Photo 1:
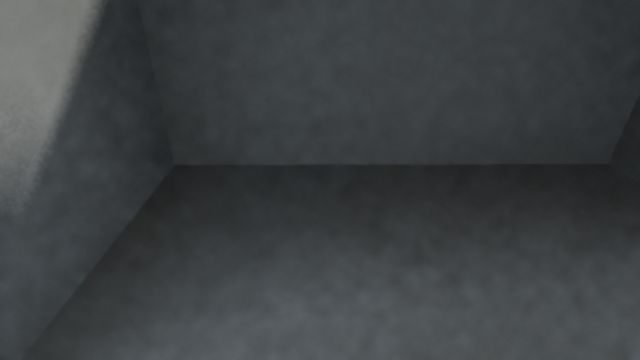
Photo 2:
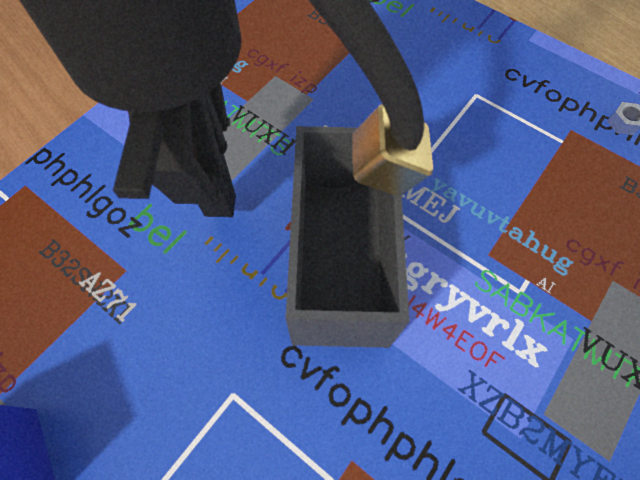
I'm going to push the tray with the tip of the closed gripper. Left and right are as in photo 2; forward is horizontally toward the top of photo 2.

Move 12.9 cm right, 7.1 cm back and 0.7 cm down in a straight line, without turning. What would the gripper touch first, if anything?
The tray
